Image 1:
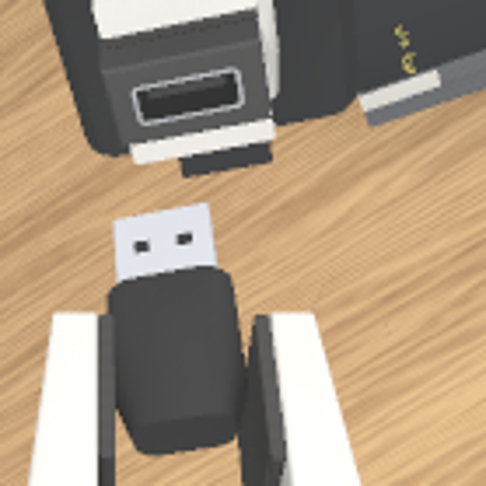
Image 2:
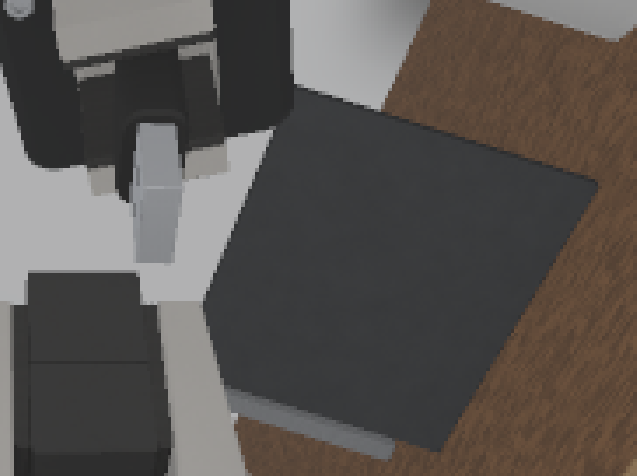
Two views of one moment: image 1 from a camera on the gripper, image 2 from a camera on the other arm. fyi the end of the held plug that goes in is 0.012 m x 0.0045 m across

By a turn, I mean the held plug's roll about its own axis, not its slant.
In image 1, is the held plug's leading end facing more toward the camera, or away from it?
Away
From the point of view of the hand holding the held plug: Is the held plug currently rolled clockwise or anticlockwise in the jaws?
Anticlockwise
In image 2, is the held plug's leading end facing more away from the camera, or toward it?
Toward
